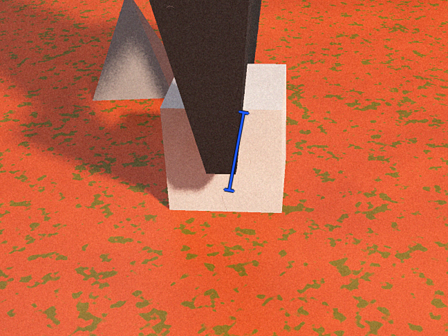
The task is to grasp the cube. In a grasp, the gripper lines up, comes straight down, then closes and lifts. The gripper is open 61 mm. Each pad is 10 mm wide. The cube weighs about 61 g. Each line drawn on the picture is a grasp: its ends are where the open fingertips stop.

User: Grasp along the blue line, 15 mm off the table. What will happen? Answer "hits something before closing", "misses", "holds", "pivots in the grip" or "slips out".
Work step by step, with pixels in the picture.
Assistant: Open fingertips: (229, 190) and (243, 112)
Way in: clear.
The fingers overlap it by 26 mm from their tips.
Width at the pads: 40 mm
Once gripped, the pads press on it head-on.
Weight: about 61 g
Center of mass: (229, 135), 3 mm horizontally from the middle of where it's gripped
The pads can hold that.
Answer: holds
